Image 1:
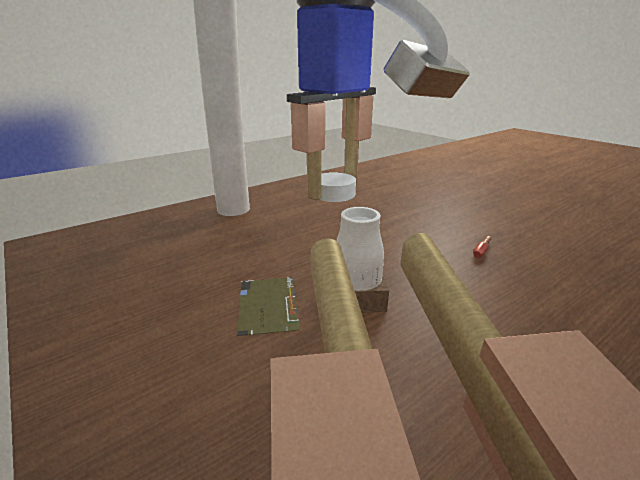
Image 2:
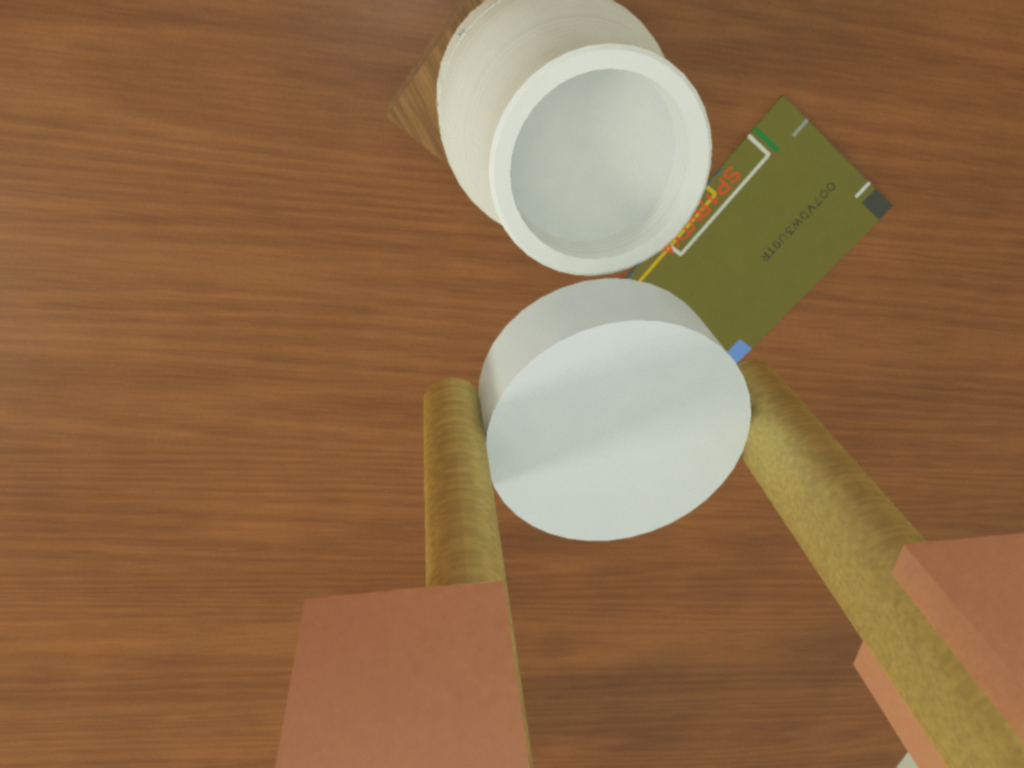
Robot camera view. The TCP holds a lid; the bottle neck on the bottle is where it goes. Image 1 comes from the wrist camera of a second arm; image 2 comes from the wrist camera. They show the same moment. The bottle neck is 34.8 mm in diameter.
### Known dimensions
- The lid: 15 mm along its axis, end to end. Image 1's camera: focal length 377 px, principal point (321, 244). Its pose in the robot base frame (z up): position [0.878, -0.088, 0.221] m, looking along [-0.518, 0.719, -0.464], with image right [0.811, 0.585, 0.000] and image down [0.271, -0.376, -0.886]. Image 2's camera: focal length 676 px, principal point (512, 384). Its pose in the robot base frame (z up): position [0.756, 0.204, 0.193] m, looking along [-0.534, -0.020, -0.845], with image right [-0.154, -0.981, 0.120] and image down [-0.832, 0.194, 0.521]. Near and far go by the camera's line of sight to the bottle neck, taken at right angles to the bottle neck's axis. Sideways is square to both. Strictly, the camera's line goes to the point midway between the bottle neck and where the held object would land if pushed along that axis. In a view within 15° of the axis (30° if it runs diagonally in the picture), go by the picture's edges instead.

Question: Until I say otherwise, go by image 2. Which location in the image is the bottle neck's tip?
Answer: (602, 170)

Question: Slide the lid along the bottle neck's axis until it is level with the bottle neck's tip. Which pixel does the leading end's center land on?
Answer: (585, 361)

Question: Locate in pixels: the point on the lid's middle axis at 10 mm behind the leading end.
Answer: (612, 423)

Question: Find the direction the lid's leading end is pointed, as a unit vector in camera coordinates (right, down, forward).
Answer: [-0.12, -0.52, 0.85]

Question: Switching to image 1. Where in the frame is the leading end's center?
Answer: (333, 194)

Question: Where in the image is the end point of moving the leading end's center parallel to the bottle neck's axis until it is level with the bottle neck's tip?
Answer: (333, 203)

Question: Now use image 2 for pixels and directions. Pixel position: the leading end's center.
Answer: (597, 389)

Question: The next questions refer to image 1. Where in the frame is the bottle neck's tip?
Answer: (360, 213)

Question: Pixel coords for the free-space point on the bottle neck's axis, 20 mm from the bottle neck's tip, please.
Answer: (361, 192)

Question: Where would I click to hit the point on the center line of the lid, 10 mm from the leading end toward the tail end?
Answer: (333, 183)

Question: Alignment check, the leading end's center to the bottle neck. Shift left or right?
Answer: Right

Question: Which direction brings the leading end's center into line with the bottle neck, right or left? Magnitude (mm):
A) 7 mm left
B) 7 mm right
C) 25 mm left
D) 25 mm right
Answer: D

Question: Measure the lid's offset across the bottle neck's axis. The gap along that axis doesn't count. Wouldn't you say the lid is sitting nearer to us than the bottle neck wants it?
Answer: No

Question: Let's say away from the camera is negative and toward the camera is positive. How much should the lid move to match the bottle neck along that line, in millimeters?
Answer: +22 mm

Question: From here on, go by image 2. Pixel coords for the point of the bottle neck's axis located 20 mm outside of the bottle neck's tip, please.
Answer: (639, 210)
